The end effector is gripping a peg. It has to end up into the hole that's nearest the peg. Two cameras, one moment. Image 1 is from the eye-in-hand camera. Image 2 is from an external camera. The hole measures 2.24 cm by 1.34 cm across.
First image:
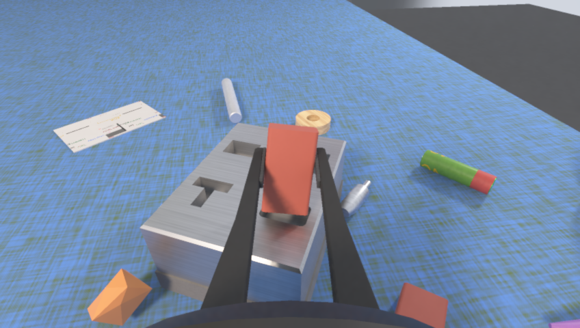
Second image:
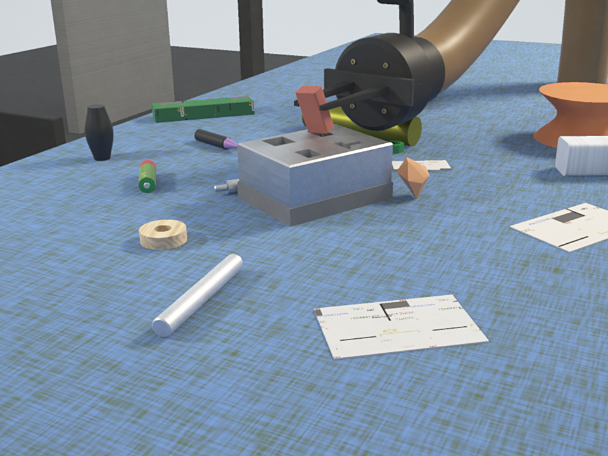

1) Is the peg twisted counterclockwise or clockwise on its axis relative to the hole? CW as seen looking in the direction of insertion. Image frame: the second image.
Counterclockwise
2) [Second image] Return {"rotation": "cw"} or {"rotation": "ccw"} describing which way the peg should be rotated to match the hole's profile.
{"rotation": "cw"}
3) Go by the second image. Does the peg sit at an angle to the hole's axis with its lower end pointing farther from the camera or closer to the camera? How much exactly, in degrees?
12 deg farther
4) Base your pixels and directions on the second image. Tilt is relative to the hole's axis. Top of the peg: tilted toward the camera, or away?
Toward
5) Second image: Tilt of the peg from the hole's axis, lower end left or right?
Right
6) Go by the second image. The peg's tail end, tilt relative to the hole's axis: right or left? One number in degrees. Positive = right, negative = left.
-16
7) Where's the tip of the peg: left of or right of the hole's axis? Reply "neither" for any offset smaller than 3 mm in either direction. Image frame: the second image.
neither
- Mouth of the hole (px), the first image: [285, 211]
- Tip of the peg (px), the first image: [284, 207]
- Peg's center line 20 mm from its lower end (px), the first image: [289, 166]
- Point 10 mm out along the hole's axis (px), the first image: [285, 195]
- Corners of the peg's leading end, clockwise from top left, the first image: [262, 200], [306, 204], [308, 215], [261, 211]
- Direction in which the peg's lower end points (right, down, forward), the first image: [-0.10, 0.95, 0.30]
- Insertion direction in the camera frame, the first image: [0.00, 0.80, 0.60]
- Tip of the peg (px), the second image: [321, 129]
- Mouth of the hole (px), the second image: [320, 132]
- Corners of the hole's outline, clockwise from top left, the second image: [305, 131], [318, 128], [334, 134], [321, 137]
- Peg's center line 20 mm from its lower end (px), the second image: [314, 108]
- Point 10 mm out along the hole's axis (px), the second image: [320, 121]
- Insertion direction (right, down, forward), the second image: [0.01, 0.92, 0.39]
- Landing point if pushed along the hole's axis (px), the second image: [321, 132]
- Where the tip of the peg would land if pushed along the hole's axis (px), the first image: [284, 212]
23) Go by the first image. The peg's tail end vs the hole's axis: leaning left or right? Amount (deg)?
6 deg right
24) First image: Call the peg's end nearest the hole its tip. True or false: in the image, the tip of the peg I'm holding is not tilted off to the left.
False
